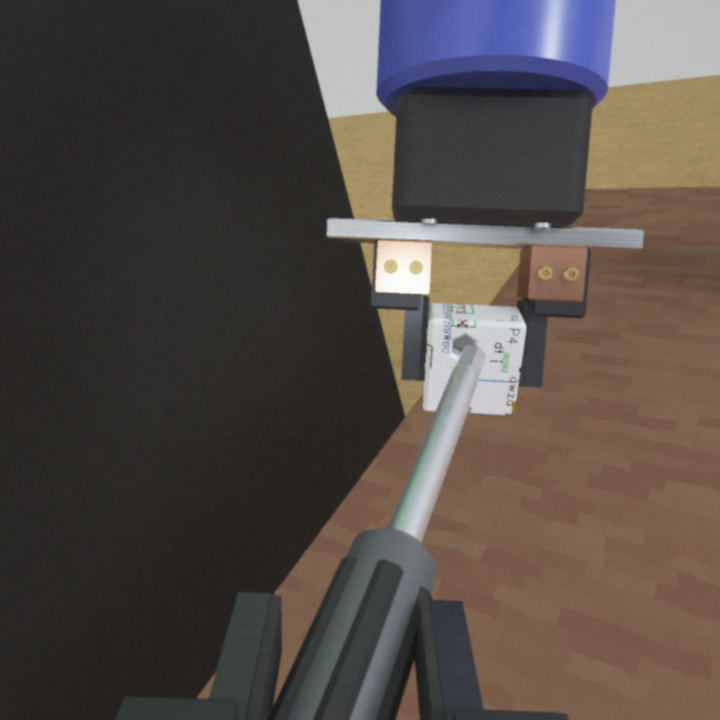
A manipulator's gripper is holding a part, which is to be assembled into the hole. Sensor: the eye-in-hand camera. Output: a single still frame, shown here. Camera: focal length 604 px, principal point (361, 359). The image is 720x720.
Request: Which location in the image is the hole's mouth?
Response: (464, 348)
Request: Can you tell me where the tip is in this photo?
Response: (473, 354)
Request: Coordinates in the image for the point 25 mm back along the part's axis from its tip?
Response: (452, 408)
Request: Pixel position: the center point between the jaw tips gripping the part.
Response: (349, 625)
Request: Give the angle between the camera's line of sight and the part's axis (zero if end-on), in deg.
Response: 38 degrees
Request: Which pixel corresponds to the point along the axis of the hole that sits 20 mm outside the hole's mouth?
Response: (469, 375)
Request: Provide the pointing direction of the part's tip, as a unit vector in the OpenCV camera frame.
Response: [0.36, -0.58, 0.73]
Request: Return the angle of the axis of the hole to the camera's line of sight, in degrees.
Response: 24 degrees
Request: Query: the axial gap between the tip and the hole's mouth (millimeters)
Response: 15 mm
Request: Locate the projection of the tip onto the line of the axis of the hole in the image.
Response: (467, 368)
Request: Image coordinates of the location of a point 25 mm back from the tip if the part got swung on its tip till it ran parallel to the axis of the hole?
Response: (481, 393)
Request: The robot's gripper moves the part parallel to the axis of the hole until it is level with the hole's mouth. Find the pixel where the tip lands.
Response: (469, 335)
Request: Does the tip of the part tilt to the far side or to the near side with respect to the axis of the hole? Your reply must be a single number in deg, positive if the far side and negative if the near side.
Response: -9
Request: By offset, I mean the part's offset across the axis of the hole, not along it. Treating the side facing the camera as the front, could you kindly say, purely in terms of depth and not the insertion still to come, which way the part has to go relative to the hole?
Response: Toward the back
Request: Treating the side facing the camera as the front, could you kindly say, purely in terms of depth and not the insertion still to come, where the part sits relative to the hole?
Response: In front of it
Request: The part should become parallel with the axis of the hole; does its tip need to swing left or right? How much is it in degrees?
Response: Left, 19 degrees
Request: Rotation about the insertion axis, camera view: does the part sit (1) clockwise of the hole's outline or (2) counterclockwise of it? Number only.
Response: 1
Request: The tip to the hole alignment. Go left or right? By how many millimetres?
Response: Left, 2 mm
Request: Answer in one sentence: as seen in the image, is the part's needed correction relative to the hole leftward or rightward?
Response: Its needed correction is leftward.
